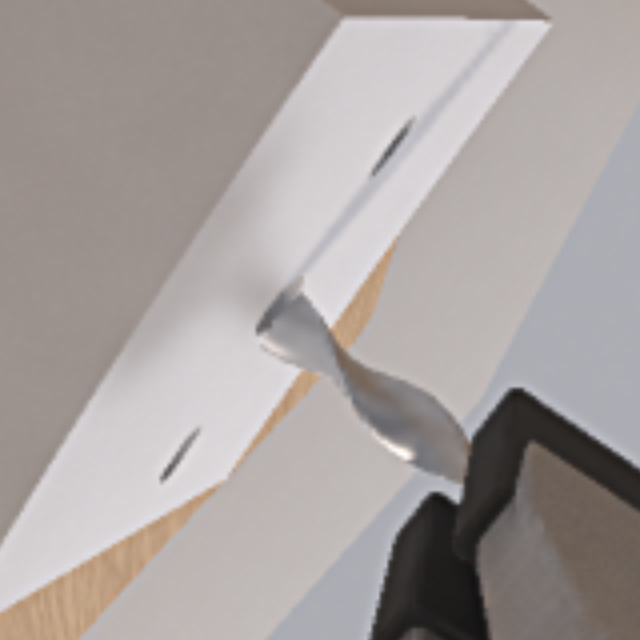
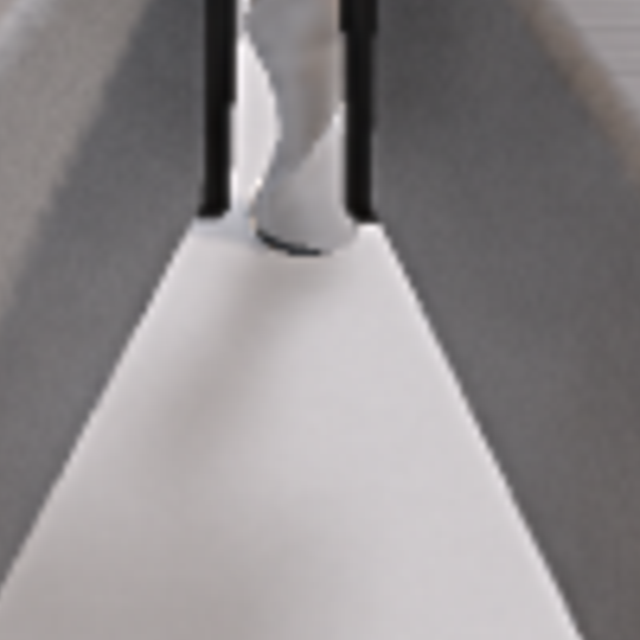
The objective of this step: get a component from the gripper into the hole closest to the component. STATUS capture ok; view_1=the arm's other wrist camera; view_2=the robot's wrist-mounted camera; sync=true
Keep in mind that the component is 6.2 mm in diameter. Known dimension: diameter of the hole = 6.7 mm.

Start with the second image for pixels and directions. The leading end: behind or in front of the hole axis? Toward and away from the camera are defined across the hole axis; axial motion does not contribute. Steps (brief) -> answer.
The second image: leading end at (304, 229), hole at (304, 209)
The first image: leading end at (280, 320), hole at (281, 305)
Let g be the gap along the axis, d the offset away from the second image's camera, and s the offset to the right in the second image
s ≈ 0.0 mm
In the second image it looks -1.1 mm out along the axis: 0.66 g + 0.75 d = -1.1
In the first image it looks 0.8 mm out along the axis: 0.98 g + 0.2 d + 0.08 s = 0.8
Solving: g = 1.4 mm, d = -2.7 mm
=> In front
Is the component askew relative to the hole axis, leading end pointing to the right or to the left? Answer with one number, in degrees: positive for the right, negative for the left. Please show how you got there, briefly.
Leading end at (304, 229)
10 mm back along its center line: (301, 112)
If it were straight, that would be at (305, 112)
The difference has a component of 4.3 px to the left
At about 17.96 px/mm, that's 4.3 / 17.96 = 0.2 mm
Its tail end leans asin(0.2 / 10) = 1° that way, so its leading end points to the right
=> +1
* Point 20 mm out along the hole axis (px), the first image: (450, 445)
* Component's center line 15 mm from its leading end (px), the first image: (411, 423)
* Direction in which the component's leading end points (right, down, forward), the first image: [-0.79, -0.62, 0.02]
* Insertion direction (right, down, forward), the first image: [-0.77, -0.63, 0.01]
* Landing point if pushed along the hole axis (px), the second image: (304, 244)
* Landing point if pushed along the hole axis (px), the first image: (269, 310)
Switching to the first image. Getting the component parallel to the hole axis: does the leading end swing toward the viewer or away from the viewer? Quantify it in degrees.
Toward, 1°
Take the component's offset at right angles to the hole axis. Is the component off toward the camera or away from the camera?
toward the camera
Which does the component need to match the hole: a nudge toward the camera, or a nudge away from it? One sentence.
It needs a nudge away from the camera.
